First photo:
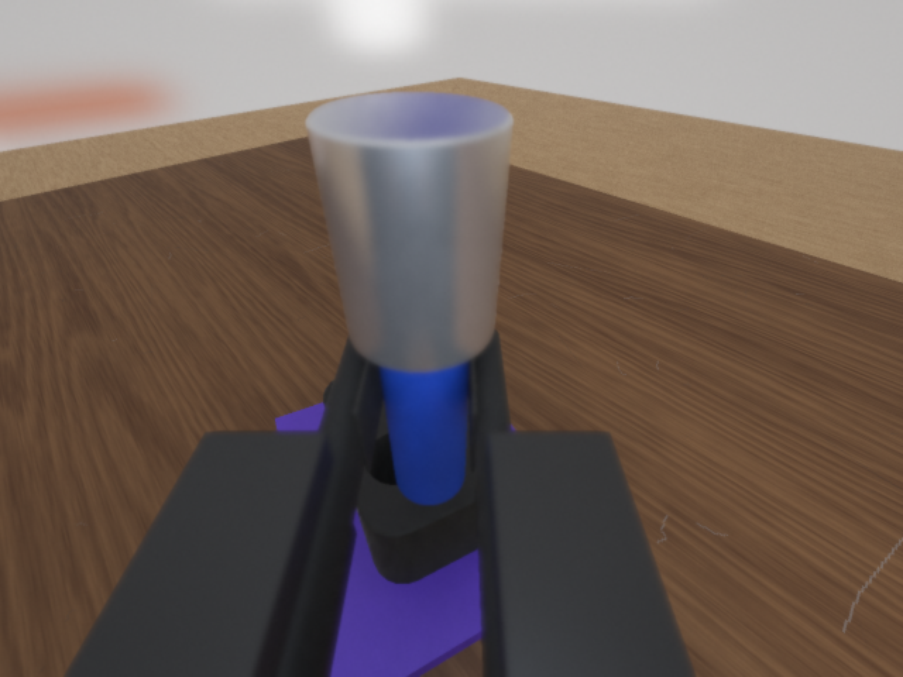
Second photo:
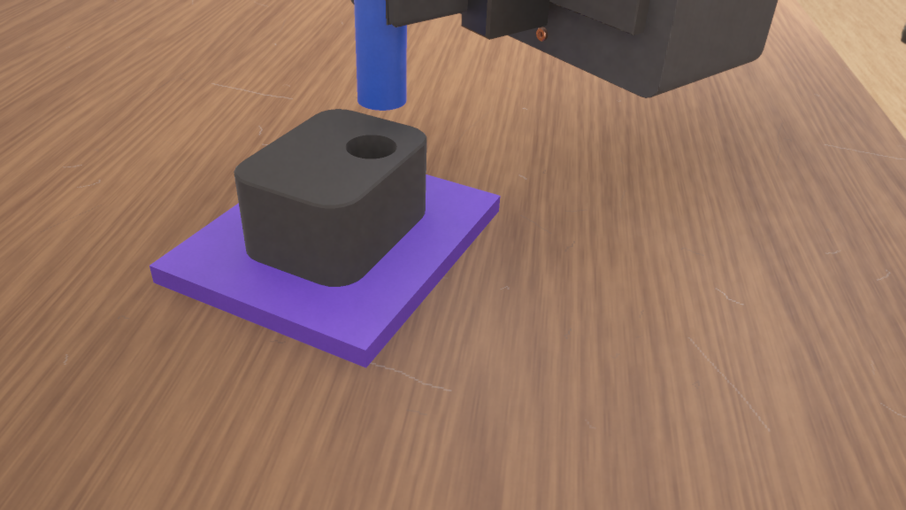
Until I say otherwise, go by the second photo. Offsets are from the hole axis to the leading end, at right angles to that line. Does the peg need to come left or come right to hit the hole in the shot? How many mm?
Left, 4.1 mm
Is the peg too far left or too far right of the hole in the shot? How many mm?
Right, 4.1 mm
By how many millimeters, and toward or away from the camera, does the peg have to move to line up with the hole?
15.1 mm toward the camera.
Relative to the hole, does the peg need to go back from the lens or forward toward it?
Forward toward the lens, 15.1 mm.
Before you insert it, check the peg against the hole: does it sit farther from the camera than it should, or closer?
Farther
